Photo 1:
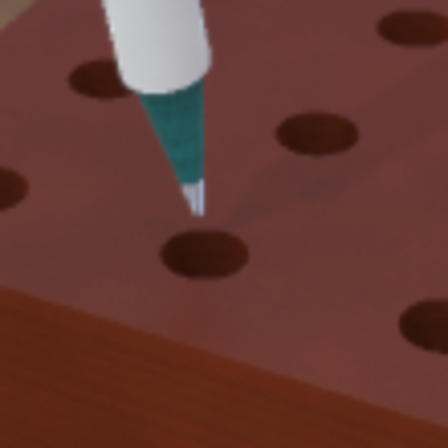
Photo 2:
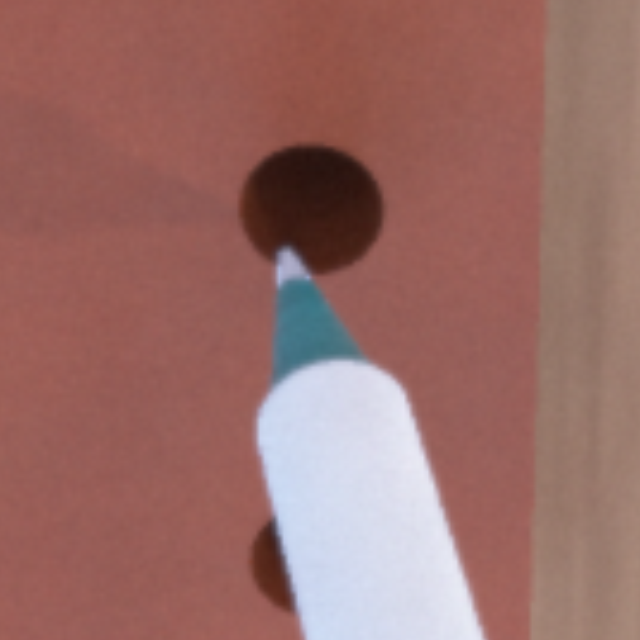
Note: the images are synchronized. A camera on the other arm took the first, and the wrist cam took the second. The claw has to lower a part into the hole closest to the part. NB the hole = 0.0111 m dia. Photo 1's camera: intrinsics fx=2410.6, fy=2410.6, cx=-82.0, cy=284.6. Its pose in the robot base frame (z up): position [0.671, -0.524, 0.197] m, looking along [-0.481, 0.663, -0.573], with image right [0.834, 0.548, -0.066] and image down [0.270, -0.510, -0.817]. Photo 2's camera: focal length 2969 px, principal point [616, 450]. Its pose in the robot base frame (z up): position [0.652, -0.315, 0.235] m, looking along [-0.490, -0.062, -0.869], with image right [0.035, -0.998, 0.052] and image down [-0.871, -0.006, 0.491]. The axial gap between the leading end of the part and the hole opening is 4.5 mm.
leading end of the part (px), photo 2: [286, 255]
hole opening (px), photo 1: [204, 254]

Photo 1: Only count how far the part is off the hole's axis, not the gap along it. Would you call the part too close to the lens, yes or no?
No
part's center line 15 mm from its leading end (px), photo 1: [177, 118]
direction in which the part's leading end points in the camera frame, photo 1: [0.24, 0.73, 0.64]
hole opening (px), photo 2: [311, 210]

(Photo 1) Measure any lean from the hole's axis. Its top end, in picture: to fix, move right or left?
right

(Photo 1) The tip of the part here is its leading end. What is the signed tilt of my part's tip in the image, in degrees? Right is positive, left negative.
10°
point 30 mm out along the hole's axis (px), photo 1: [204, 41]

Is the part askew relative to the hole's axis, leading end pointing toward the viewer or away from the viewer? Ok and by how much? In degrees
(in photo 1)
7° away

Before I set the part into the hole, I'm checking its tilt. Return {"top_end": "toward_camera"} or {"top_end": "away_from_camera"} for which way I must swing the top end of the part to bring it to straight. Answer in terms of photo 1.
{"top_end": "away_from_camera"}
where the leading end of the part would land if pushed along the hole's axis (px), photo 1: [199, 243]
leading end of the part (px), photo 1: [199, 213]
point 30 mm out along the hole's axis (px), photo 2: [294, 395]
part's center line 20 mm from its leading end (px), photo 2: [326, 400]
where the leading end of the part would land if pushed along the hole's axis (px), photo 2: [288, 229]

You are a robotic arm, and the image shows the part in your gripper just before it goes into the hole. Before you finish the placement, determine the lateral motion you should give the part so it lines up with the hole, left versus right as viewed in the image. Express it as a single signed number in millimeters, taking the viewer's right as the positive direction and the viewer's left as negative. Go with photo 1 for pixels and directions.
+0.7 mm
